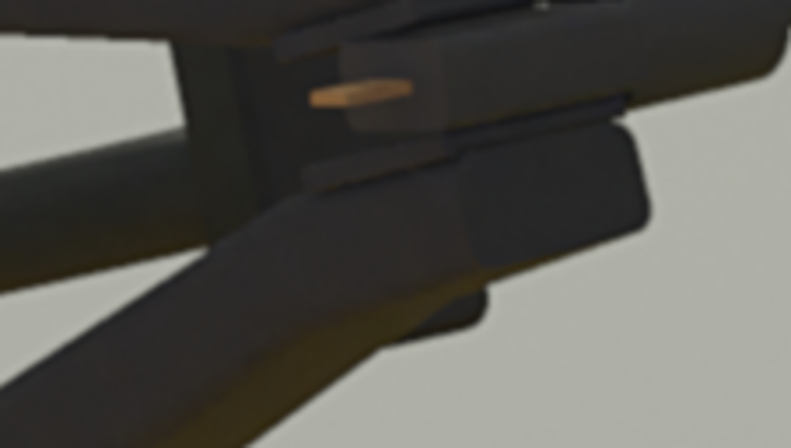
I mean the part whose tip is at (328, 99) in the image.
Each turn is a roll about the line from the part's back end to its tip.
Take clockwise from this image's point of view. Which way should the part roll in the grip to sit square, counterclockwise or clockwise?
counterclockwise
